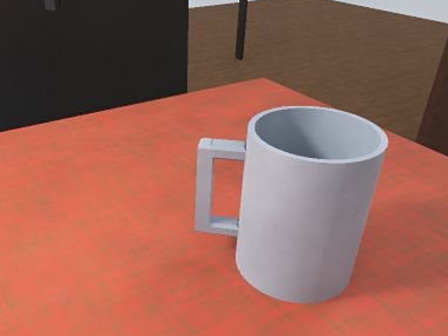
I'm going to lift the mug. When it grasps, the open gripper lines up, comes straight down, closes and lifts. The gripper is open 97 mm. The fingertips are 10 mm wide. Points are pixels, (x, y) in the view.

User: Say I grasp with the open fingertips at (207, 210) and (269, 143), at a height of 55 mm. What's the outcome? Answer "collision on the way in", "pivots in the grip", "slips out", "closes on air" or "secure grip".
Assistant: secure grip
